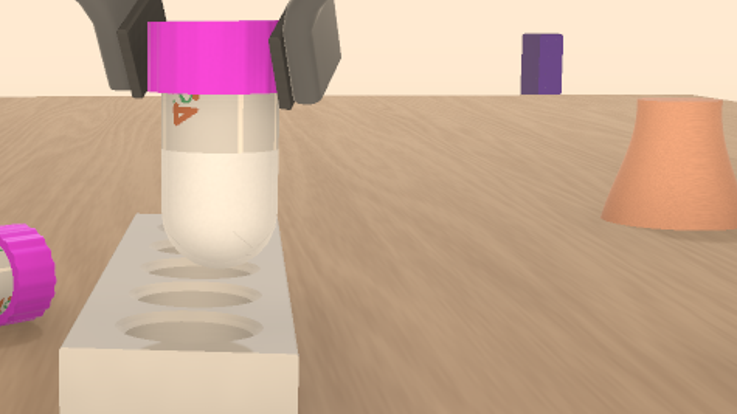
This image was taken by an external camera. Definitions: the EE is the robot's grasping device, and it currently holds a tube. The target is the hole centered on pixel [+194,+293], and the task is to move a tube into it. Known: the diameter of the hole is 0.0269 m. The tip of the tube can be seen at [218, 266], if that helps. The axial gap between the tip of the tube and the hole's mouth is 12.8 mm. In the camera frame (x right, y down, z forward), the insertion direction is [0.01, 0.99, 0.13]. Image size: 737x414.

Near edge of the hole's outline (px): [194, 305]
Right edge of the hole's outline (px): [253, 294]
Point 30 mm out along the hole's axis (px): [195, 166]
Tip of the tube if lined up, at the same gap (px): [195, 239]
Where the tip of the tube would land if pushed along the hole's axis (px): [218, 327]
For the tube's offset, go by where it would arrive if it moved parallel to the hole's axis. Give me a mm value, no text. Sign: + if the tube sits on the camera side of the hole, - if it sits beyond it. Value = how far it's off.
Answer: 35.0
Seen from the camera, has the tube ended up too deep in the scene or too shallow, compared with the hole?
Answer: Too shallow
